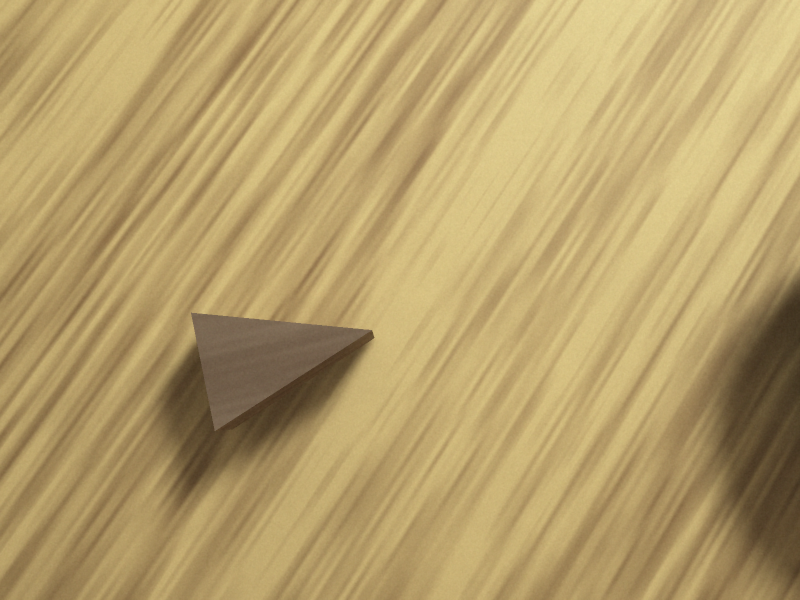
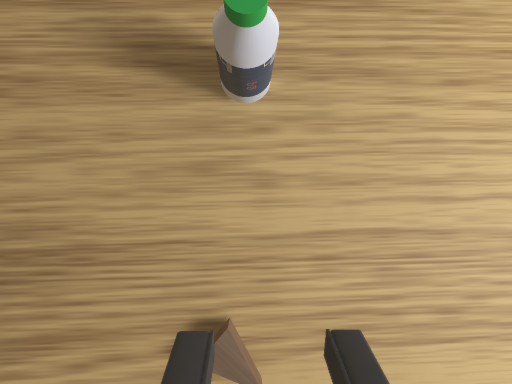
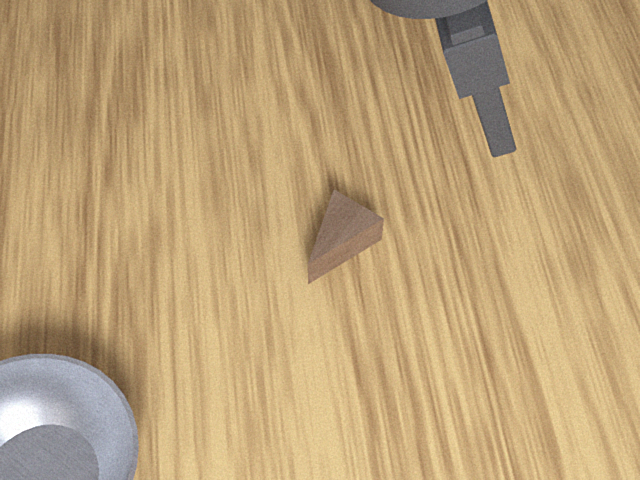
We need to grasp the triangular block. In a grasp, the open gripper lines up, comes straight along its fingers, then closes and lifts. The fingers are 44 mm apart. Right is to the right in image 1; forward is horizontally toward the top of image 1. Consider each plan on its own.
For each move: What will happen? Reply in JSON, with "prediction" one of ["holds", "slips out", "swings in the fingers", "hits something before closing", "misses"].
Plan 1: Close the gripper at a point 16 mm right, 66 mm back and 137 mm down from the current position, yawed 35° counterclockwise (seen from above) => {"prediction": "misses"}
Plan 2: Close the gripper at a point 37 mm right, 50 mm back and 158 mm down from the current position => {"prediction": "hits something before closing"}
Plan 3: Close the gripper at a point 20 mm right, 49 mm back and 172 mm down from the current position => {"prediction": "hits something before closing"}
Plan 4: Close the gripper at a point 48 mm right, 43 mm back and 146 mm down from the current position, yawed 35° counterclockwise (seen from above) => {"prediction": "hits something before closing"}
